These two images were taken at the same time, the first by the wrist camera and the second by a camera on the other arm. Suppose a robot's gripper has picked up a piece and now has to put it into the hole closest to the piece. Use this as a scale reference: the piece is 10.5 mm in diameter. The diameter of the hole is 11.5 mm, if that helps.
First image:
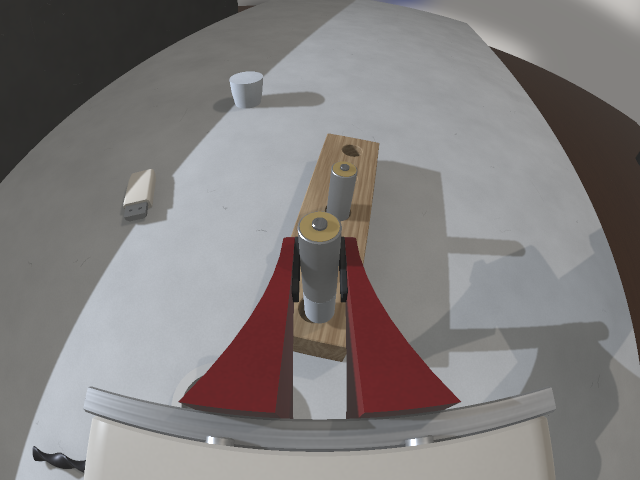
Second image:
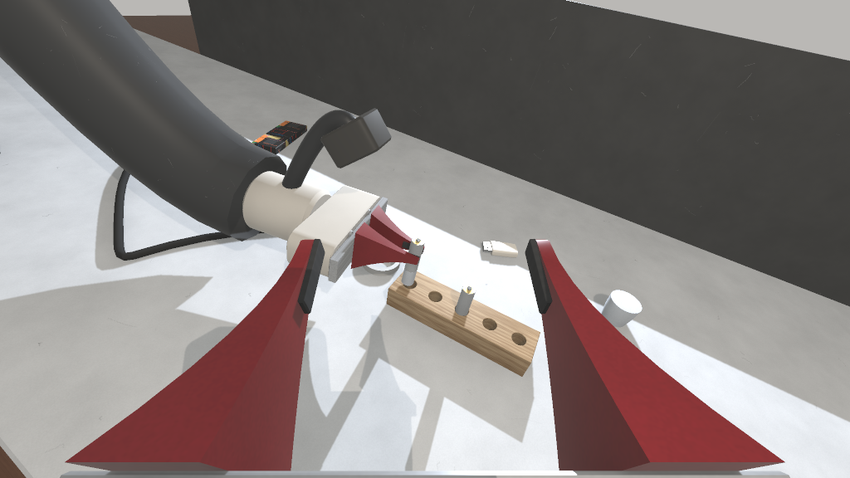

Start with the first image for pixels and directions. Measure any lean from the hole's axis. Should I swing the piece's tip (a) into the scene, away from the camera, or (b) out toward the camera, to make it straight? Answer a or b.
a
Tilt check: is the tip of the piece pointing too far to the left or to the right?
right
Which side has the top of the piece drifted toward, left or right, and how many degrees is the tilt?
Left, 4°
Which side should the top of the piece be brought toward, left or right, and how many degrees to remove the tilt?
Right, 4°
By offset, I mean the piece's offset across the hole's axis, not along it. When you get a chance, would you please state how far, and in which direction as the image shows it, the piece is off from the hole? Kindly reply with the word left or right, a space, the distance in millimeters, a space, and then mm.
right 1.9 mm
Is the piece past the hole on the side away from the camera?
No
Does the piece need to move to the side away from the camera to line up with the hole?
Yes
